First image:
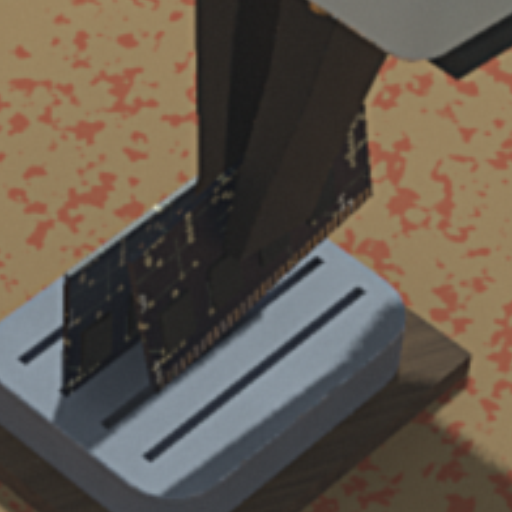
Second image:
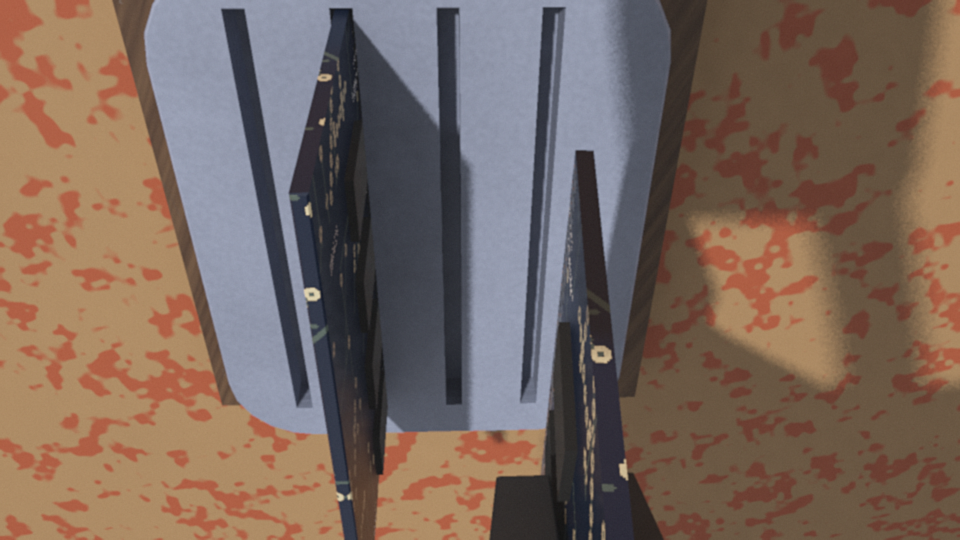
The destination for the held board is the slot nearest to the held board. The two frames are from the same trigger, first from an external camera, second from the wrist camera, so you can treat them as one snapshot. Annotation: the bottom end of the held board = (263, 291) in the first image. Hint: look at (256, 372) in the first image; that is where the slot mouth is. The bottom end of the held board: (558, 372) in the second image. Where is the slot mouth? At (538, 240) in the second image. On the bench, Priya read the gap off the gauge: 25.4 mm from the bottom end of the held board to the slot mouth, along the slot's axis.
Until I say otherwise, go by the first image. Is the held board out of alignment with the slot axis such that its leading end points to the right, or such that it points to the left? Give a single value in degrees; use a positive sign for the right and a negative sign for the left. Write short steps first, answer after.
Leading end at (263, 291)
10 mm back along its center line: (259, 261)
If it were straight, that would be at (266, 259)
The difference has a component of 6.7 px to the left
At about 4.97 px/mm, that's 6.7 / 4.97 = 1.3 mm
Its back end leans asin(1.3 / 10) = 7° that way, so its leading end points to the right
Answer: 7

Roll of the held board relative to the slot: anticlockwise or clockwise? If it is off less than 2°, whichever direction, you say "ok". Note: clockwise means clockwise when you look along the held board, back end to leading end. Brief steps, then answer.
Across its leading end, its midline runs from (157, 389) to (366, 197)
Matched to the slot, that would run from (156, 389) to (367, 198)
So it's rolled about 0°
Answer: ok

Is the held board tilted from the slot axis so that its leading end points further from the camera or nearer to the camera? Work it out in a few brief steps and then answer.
Leading end at (263, 291)
10 mm back along its center line: (259, 261)
If it were straight, that would be at (266, 259)
The difference has a component of 2.6 px nearer to the camera
At about 3.7 px/mm, that's 2.6 / 3.7 = 0.7 mm
Its back end leans asin(0.7 / 10) = 4° that way, so its leading end points further from the camera
Answer: Further
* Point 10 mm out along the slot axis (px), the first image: (259, 341)
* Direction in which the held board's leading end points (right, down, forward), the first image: [0.09, 0.59, 0.80]
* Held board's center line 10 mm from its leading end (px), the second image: (561, 448)
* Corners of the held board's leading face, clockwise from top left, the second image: (574, 159), (592, 159), (548, 503), (537, 503)
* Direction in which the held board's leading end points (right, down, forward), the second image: [0.03, -0.73, 0.68]
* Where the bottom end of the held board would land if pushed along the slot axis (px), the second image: (538, 240)
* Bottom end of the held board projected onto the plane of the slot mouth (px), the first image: (256, 371)
